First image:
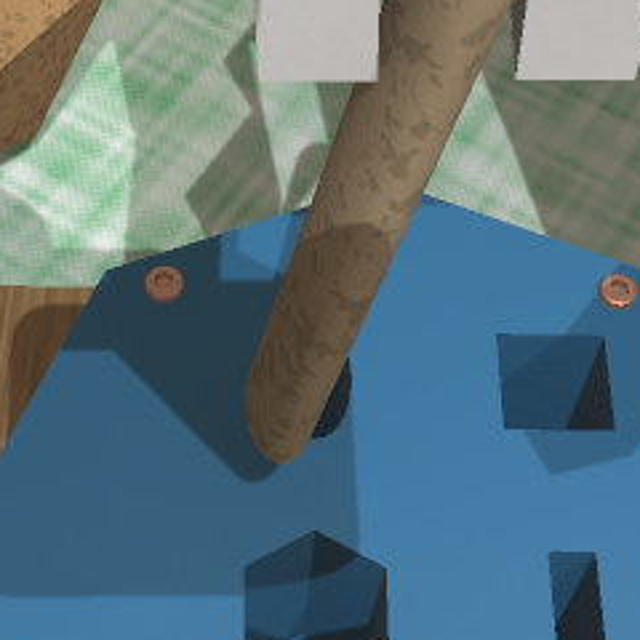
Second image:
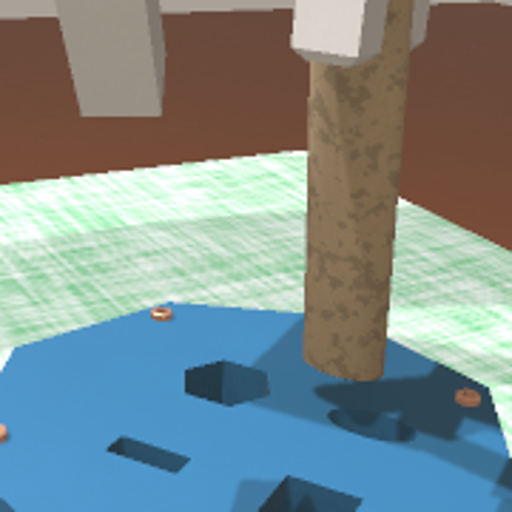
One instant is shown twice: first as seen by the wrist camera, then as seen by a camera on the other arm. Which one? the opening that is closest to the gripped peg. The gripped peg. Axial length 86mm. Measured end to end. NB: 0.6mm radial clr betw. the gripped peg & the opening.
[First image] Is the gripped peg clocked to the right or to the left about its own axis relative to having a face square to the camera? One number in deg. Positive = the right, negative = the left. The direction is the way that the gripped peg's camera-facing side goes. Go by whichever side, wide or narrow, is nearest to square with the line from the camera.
18
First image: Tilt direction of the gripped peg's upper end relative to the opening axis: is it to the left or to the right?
Right
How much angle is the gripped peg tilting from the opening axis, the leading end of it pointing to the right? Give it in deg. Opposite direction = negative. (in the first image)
-10
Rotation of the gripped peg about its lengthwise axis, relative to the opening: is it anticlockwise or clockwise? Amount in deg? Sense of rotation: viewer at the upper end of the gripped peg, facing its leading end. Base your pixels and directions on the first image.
Clockwise, 1°
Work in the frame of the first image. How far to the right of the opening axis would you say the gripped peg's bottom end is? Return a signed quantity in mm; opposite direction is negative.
-4.2
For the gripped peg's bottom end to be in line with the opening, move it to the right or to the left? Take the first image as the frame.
Right
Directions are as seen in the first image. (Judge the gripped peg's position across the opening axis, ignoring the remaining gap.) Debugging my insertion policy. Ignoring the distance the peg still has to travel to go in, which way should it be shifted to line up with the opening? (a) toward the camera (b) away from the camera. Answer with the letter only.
b
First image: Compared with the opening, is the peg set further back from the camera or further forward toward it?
Further forward
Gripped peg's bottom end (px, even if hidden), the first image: [279, 404]
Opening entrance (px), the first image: [313, 377]
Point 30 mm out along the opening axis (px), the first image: [324, 253]
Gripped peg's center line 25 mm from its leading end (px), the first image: [321, 301]
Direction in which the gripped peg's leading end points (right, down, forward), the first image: [-0.20, 0.48, 0.85]
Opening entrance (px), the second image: [371, 424]
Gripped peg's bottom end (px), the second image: [342, 366]
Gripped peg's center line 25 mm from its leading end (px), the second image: [348, 264]
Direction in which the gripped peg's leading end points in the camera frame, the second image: [0.01, 0.82, 0.57]
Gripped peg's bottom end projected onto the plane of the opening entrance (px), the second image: [338, 402]
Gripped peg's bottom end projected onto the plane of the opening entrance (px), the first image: [277, 436]
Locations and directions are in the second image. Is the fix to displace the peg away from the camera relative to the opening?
No
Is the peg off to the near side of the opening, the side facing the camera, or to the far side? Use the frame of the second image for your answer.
far
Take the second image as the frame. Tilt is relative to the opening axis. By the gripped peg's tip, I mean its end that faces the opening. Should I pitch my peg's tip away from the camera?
No.
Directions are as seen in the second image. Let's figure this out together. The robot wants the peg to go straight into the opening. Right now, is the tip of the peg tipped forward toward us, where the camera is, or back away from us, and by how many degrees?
Back away from us, 9 degrees.
